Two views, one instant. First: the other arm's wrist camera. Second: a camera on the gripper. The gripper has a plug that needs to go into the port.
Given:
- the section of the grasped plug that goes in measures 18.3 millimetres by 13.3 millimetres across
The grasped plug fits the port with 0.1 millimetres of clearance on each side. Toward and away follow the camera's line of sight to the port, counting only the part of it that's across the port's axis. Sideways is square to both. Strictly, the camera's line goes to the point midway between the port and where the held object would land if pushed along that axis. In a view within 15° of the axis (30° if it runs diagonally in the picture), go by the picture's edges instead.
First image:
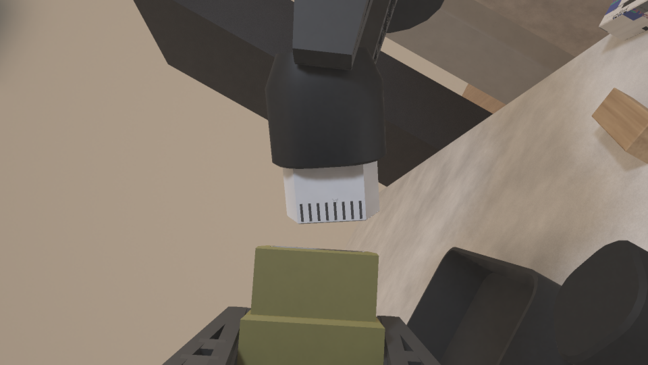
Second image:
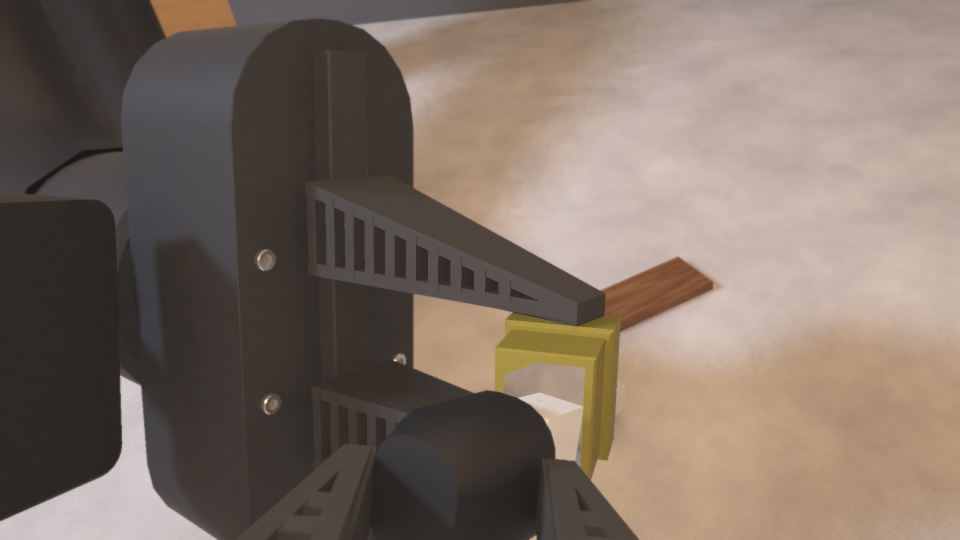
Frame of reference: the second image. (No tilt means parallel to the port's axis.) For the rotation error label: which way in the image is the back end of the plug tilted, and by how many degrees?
Left, 22°
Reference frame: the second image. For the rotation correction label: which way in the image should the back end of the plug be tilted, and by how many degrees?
Right, 22°
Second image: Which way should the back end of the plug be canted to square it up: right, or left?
It should be canted right.
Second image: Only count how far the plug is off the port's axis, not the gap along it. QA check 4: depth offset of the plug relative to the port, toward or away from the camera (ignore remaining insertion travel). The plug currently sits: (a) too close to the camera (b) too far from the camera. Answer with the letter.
b
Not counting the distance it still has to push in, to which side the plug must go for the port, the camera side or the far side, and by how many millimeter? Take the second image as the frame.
To the camera side, 2.0 mm.
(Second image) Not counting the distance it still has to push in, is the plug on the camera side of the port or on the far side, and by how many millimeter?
On the far side, 2.0 mm.
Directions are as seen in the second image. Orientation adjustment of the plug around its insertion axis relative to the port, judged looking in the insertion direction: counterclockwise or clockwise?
counterclockwise
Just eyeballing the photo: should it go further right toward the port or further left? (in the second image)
It should go further left.
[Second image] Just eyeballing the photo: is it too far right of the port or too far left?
It's too far right.
